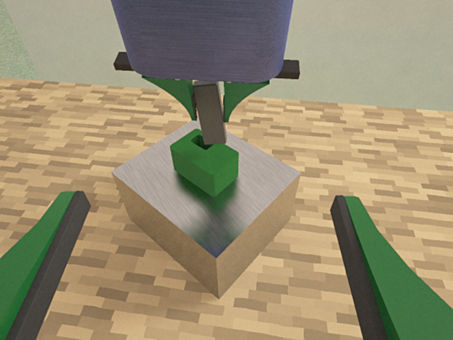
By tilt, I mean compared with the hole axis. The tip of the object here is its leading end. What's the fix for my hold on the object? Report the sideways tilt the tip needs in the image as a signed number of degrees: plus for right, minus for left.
-6.4°

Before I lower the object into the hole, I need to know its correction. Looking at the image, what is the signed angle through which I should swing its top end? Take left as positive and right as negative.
-6.4°

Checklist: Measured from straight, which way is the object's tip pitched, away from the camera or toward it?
The tip is pitched 6.6° toward the camera.

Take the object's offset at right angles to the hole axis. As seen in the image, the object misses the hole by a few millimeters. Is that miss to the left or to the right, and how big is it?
To the right, 13 mm

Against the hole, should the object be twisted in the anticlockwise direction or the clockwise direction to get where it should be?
clockwise

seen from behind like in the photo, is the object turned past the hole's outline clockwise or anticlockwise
anticlockwise

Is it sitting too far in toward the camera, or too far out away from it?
Too far in toward the camera

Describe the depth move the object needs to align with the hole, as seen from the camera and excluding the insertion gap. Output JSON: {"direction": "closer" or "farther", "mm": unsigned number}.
{"direction": "farther", "mm": 17}
